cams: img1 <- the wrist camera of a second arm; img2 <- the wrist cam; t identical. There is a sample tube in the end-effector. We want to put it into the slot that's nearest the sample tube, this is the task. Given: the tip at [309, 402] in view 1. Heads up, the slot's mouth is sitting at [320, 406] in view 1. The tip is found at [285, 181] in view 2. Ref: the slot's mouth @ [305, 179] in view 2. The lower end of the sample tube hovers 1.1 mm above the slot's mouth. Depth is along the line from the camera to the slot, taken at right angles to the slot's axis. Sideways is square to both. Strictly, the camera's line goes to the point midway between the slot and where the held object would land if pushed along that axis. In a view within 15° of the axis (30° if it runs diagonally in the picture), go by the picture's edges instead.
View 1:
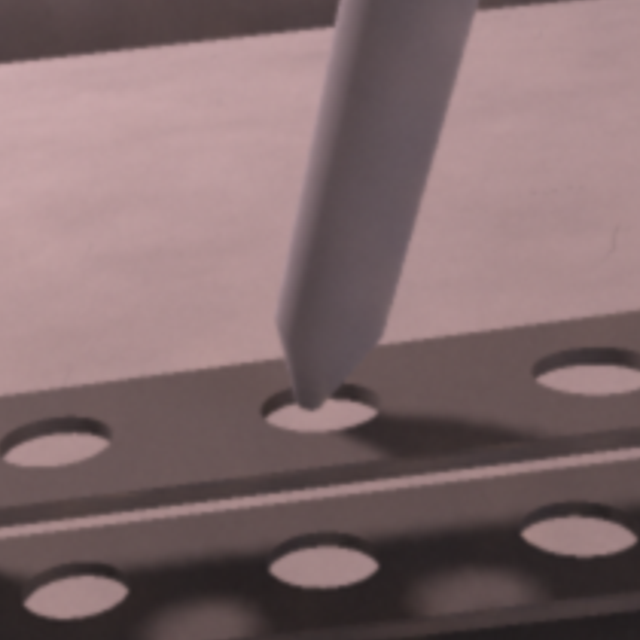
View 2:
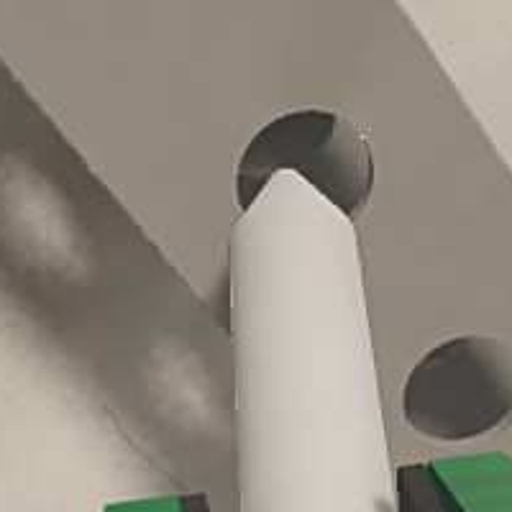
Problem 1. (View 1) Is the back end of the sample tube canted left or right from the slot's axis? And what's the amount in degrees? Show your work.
Tip at [309, 402]
30 mm back along its center line: [381, 111]
If it were straight, that would be at [302, 88]
The difference has a component of 77.3 px right
At about 11.91 px/mm, that's 77.3 / 11.91 = 6.5 mm
Its back end leans asin(6.5 / 30) = 13° that way, so its tip points left
Final answer: Right, 13°
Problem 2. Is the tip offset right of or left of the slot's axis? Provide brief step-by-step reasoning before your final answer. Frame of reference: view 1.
Tip at [309, 402], slot at [320, 406]
Gap along the axis ≈ 1.1 mm
Pushed straight in, it lands at [309, 413]
Its miss has a component of 11.7 px left
Scale that way ≈ 10.03 px/mm
Offset = 11.7 / 10.03 = 1.2 mm
Final answer: Left
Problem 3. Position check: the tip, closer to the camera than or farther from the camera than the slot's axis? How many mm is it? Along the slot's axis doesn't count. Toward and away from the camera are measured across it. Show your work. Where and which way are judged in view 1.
View 1: tip at [309, 402], slot at [320, 406]
View 2: tip at [285, 181], slot at [305, 179]
Let g be the gap along the axis, d the offset away from view 1's camera, and s the offset to the right in view 1
s ≈ -1.2 mm
In view 1 it looks 0.4 mm out along the axis: 0.92 g + 0.4 d = 0.4
In view 2 it looks -1.6 mm across the axis (right is positive): 1.0 d - 0.04 s = -1.6
Solving: g = 1.2 mm, d = -1.6 mm
Final answer: Closer, 1.6 mm
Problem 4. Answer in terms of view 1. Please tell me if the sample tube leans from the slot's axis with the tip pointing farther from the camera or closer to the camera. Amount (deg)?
Farther, 12°
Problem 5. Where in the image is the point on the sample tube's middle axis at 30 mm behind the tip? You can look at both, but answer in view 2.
[308, 420]
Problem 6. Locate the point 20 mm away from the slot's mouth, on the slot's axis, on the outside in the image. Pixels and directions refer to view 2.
[350, 262]
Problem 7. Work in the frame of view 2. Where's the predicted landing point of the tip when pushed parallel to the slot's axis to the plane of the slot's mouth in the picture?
[283, 177]
